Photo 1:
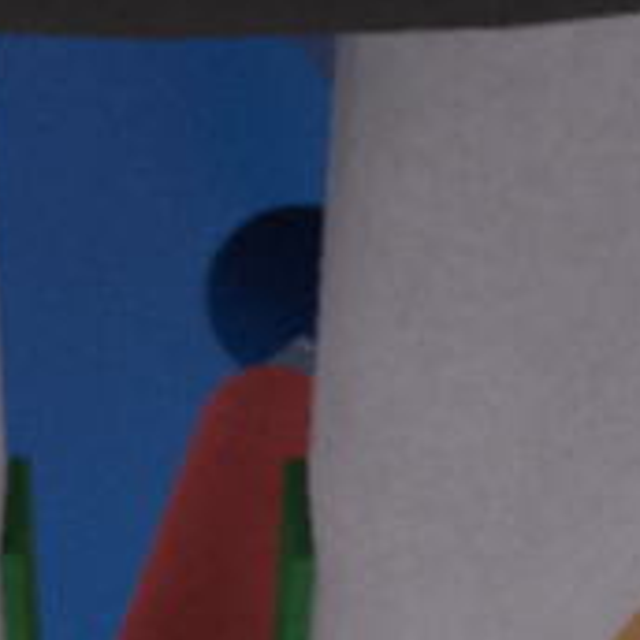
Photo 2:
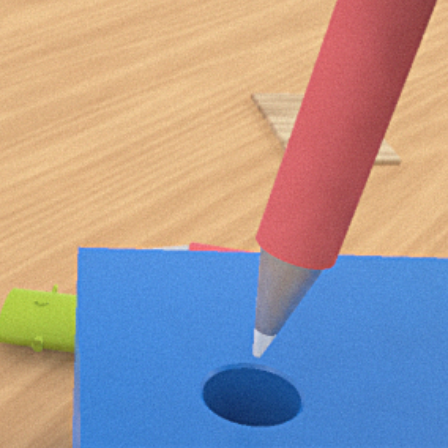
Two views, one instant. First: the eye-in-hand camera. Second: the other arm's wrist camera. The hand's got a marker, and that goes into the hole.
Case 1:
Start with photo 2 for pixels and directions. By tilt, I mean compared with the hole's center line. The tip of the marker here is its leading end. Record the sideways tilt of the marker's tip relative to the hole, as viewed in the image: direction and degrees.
Left, 11°
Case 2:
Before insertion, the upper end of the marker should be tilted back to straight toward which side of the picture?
Left
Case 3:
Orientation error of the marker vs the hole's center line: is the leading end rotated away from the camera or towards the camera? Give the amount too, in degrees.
Towards, 6 degrees
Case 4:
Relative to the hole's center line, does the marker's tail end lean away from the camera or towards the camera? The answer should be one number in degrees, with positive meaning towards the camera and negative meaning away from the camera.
-6
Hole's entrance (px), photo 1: (295, 299)
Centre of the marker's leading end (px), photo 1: (303, 344)
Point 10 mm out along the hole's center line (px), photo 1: (300, 359)
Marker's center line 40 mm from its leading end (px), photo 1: (231, 579)
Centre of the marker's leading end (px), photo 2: (256, 355)
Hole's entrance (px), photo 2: (252, 393)
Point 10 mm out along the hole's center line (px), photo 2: (259, 341)
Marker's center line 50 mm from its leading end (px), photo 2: (370, 43)
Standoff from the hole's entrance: 0.76 cm
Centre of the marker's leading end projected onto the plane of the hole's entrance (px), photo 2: (251, 394)
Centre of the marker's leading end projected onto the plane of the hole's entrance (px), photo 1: (299, 299)
